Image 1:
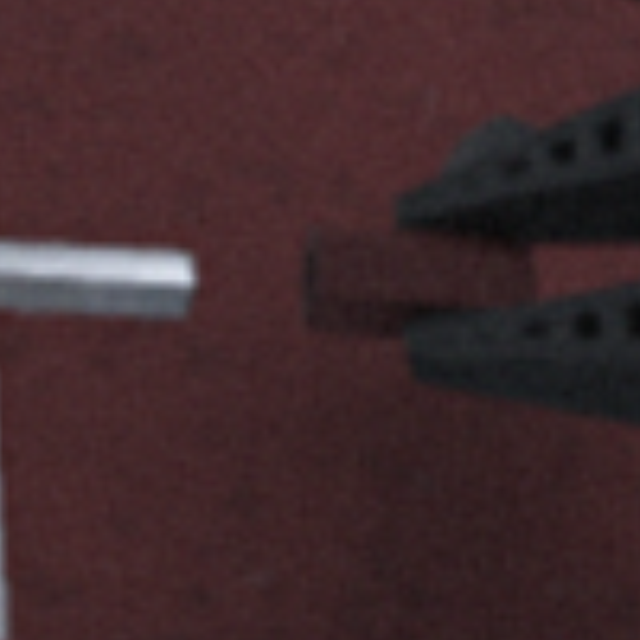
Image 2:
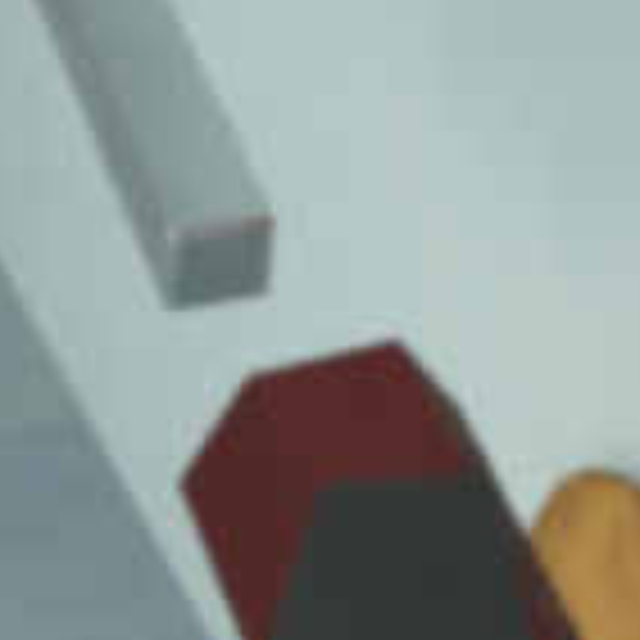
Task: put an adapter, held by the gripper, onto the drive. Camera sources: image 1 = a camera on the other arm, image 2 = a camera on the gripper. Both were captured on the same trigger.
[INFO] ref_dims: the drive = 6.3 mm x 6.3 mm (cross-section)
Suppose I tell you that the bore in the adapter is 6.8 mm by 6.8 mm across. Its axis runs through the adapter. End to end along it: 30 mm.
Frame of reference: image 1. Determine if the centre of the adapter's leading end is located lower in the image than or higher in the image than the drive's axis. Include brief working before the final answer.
Leading end at [308, 277], drive at [190, 286]
Gap along the axis ≈ 16.3 mm
Pushed straight on, it lands at [189, 269]
Its miss has a component of 17.6 px toward the top of the picture
Scale that way ≈ 7.4 px/mm
Offset = 17.6 / 7.4 = 2.4 mm
Final answer: Higher
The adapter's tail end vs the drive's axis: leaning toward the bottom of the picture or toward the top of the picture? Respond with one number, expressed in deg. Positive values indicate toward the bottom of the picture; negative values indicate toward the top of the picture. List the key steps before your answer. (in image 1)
Leading end at [308, 277]
30 mm back along its center line: [521, 295]
If it were straight, that would be at [521, 295]
The difference has a component of 0.0 px toward the top of the picture
At about 7.22 px/mm, that's 0.0 / 7.22 = 0.0 mm
Its tail end leans asin(0.0 / 30) = 0° that way
Final answer: 0
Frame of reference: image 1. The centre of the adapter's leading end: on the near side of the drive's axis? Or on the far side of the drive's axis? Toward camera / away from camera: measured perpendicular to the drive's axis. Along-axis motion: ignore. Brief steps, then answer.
Image 1: leading end at [308, 277], drive at [190, 286]
Image 2: leading end at [320, 440], drive at [222, 270]
Let g be the gap along the axis, d the offset away from image 1's camera, and s the offset downward in image 1
s ≈ -2.4 mm
In image 1 it looks 15.9 mm out along the axis: 0.99 g - 0.13 d = 15.9
In image 2 it looks 1.0 mm across the axis (right is positive): 0.88 d + 0.48 s = 1.0
Solving: g = 16.4 mm, d = 2.4 mm
Final answer: Far side
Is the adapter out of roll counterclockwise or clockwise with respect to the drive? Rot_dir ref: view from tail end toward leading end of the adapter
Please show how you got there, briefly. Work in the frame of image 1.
Across its leading end, its midline runs from [304, 242] to [312, 313]
Matched to the drive, that would run from [303, 245] to [313, 310]
So it's rolled about 5° counterclockwise
Final answer: Counterclockwise
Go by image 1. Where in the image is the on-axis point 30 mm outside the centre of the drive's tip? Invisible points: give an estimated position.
[409, 303]
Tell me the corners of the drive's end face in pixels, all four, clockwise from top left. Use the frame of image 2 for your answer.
[178, 242], [270, 227], [264, 296], [175, 312]
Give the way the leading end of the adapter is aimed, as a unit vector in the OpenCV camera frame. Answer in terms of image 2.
[-0.36, -0.79, 0.50]
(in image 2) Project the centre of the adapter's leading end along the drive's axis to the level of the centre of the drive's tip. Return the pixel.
[221, 226]
